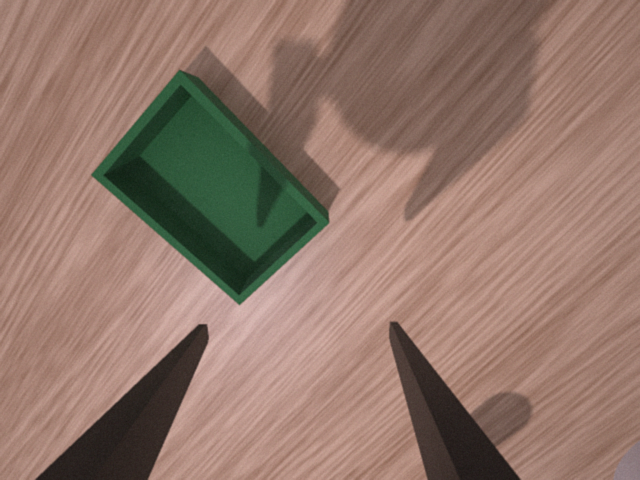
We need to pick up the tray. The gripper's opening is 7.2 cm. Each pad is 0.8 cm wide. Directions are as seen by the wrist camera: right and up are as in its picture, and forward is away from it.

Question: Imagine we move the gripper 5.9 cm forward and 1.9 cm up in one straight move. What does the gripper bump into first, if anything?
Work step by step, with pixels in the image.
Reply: Path of the gripper's tip: (298, 329) to (305, 269)
Height above the table: 6.2 cm to 0.0 cm
After 4.0 cm, a finger hits the tray at (232, 294).
Answer: The tray

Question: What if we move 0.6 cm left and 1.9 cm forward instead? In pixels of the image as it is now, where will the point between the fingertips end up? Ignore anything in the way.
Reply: (288, 319)

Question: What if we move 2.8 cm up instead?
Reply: (298, 259)

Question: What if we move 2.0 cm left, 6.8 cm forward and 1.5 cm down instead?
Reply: (272, 325)

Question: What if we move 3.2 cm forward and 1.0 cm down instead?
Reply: (302, 333)

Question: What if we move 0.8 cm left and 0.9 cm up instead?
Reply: (277, 306)

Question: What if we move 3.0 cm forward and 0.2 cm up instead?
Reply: (302, 310)

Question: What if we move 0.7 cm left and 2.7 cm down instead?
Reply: (280, 397)

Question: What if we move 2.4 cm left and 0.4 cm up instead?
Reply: (237, 321)
